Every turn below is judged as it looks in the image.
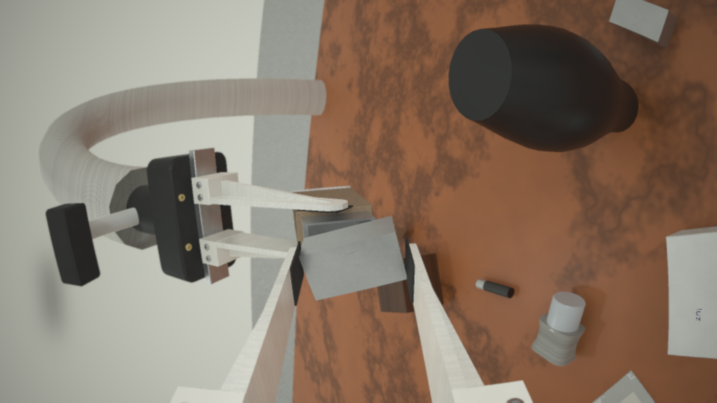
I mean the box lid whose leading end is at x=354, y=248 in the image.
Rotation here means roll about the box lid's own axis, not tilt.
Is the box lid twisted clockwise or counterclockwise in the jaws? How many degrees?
Counterclockwise, 14°

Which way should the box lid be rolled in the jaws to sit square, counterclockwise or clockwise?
Clockwise
